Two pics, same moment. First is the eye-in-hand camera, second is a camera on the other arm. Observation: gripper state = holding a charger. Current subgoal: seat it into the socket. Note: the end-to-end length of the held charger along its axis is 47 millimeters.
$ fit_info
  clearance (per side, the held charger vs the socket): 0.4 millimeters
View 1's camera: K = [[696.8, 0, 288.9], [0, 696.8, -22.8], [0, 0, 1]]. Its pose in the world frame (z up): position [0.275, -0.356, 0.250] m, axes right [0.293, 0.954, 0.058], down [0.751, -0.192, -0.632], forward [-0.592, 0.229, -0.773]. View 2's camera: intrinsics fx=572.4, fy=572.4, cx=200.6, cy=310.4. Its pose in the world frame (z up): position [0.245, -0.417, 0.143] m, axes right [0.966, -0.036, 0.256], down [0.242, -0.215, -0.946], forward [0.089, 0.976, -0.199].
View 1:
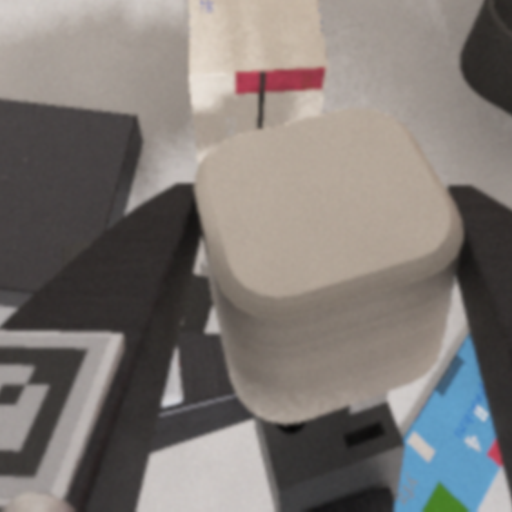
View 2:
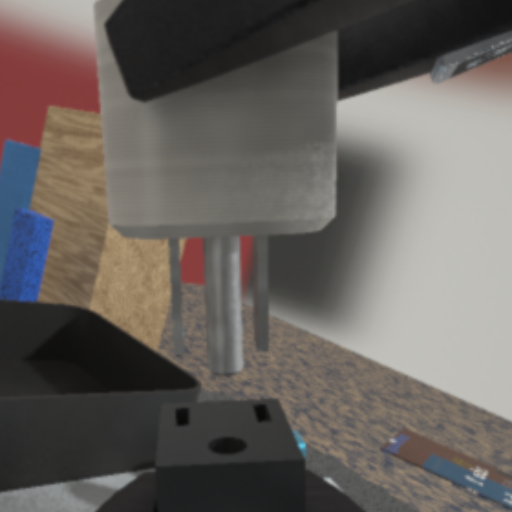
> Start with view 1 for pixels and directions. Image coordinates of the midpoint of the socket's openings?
[323, 405]

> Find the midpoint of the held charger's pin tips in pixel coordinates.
[323, 374]

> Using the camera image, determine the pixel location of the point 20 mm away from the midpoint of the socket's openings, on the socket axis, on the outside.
[322, 345]

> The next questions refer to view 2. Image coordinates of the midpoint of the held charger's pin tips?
[222, 358]

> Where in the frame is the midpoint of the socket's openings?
[224, 428]

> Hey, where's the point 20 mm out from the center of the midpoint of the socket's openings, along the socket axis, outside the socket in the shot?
[220, 297]

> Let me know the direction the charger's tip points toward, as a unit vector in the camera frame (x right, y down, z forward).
[0.04, 0.98, 0.21]

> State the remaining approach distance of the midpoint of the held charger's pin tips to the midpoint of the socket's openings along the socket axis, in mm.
10.8 mm

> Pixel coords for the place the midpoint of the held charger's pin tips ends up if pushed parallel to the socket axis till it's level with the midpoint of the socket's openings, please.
[224, 427]

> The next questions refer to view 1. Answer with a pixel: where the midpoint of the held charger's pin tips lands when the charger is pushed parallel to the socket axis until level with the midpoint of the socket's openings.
[323, 405]
